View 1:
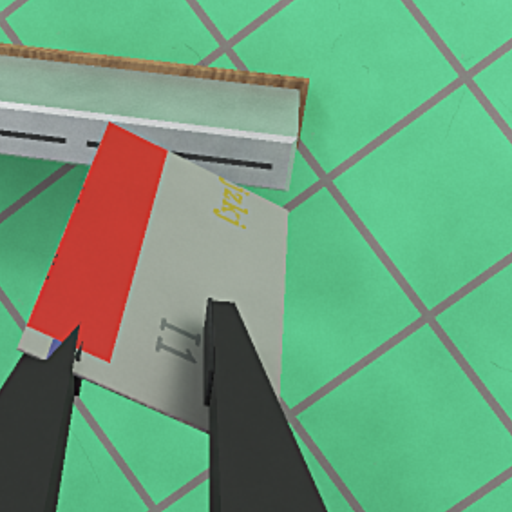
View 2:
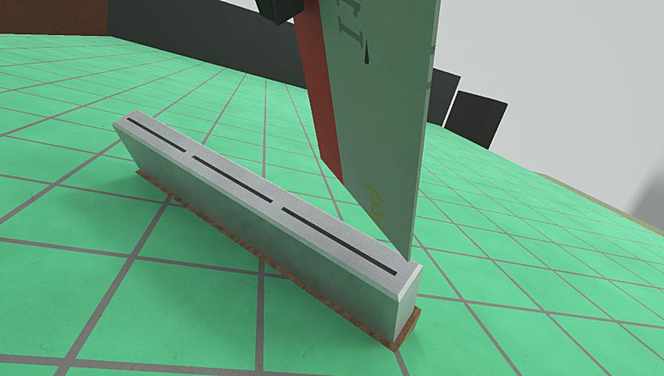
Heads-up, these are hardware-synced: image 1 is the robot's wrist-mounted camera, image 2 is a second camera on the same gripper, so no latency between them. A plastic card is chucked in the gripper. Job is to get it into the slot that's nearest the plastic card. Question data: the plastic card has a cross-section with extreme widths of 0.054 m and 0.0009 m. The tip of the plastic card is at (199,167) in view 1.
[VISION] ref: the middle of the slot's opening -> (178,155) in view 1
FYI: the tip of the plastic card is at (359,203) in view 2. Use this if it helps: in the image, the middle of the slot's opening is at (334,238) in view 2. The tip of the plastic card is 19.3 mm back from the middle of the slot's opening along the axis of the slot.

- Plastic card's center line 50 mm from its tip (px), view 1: (175,285)
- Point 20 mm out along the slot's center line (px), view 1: (168,186)
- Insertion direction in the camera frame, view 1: [0.16, -0.54, 0.83]
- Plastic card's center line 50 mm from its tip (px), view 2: (349,80)
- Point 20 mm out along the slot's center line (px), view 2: (330,204)
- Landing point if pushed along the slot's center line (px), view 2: (360,236)
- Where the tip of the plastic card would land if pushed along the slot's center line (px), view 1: (207,138)
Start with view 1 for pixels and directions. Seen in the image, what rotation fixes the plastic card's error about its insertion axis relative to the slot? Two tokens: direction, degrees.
anticlockwise 23
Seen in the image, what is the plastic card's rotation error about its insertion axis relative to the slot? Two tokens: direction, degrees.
clockwise 23
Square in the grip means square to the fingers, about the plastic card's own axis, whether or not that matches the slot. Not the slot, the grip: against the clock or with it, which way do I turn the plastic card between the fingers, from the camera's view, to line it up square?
against
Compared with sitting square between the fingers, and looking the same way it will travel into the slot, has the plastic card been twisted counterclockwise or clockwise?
clockwise
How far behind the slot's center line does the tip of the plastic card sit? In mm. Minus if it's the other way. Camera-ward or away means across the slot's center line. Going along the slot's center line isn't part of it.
-7.7
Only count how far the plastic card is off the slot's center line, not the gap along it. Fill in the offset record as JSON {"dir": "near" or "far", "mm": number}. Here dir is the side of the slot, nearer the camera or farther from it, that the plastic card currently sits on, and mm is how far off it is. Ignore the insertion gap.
{"dir": "near", "mm": 7.7}
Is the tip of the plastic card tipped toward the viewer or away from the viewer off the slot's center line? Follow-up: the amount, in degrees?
Toward, 5 degrees
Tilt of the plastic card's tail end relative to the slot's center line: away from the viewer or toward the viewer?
Away
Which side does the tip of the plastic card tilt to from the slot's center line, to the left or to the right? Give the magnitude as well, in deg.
Left, 2 degrees
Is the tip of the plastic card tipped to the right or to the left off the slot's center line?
Left
